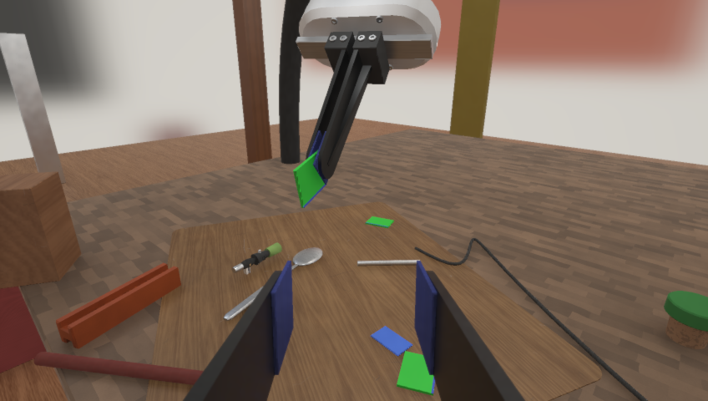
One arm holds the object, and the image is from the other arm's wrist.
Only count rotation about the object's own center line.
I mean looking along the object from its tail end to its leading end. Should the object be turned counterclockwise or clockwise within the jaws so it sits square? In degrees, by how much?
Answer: counterclockwise, 4°

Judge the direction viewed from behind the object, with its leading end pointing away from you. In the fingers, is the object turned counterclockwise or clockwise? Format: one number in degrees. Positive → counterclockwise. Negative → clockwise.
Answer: -4

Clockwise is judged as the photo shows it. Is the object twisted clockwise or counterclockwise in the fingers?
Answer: counterclockwise

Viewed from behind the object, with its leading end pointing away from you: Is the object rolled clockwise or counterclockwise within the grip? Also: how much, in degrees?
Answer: clockwise, 4°
